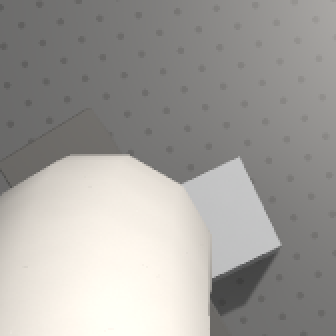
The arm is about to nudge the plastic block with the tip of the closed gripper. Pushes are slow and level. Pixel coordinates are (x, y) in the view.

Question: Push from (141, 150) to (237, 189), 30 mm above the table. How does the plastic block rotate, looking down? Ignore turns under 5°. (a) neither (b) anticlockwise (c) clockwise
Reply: c
